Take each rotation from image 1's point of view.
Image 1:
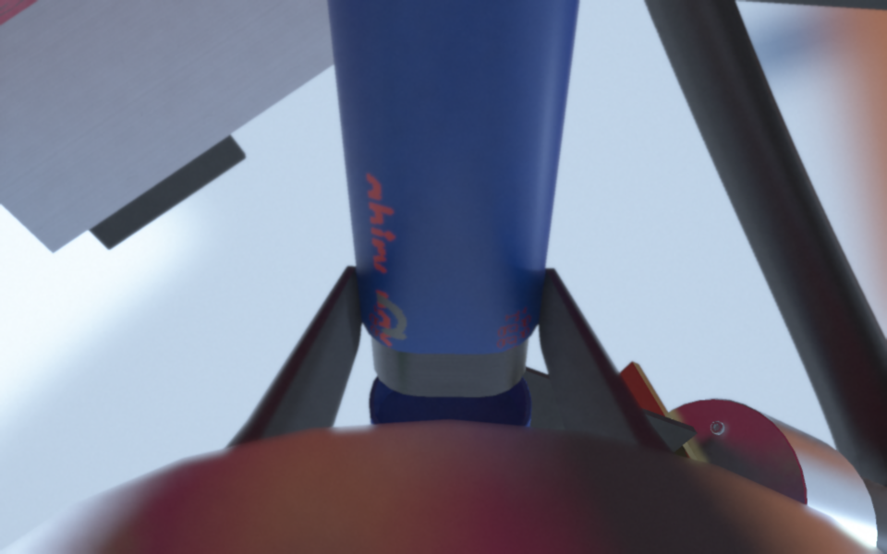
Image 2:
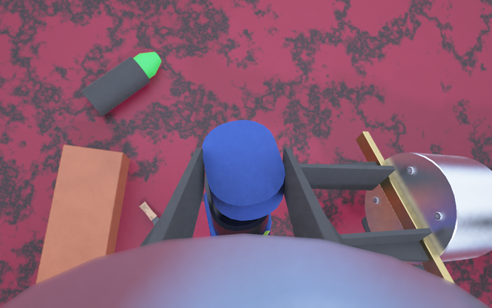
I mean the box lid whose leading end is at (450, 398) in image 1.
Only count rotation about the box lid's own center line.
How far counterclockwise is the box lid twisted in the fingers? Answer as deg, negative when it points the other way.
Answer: -12
